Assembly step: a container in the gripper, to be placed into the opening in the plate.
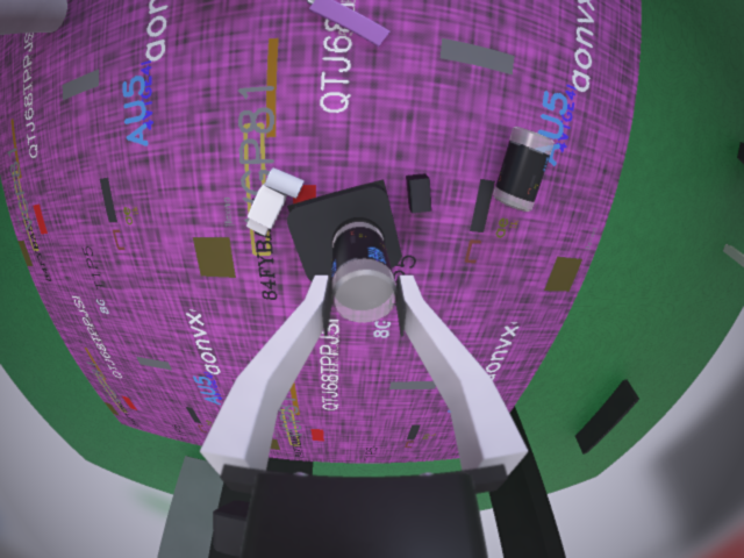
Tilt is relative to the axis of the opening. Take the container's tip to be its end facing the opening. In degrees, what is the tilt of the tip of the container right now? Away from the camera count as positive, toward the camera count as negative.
-6°
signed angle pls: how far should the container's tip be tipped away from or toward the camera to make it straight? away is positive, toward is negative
+6°
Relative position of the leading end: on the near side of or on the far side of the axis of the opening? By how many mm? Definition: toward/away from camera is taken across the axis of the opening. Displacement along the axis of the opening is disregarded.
near side, 11 mm
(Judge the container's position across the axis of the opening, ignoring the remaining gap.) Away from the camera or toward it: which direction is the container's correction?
Away from the camera.
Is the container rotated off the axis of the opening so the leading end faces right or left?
left
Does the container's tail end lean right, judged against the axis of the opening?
yes
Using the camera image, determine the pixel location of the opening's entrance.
(358, 242)
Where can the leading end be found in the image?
(358, 244)
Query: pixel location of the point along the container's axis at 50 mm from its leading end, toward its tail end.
(362, 282)
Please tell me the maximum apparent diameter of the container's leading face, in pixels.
45 px
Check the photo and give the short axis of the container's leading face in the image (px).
40 px
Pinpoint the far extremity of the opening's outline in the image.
(357, 264)
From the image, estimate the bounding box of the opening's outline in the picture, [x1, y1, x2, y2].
[334, 219, 382, 264]
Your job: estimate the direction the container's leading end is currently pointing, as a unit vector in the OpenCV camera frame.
[-0.07, -0.56, 0.83]
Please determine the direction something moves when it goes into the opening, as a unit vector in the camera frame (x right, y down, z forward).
[0.00, -0.46, 0.89]
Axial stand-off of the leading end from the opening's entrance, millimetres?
Can't tell exactly from this far: about 22 to 49 mm. A closer look would settle it.
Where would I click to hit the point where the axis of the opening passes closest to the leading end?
(358, 257)
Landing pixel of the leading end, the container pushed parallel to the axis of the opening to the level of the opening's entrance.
(358, 230)
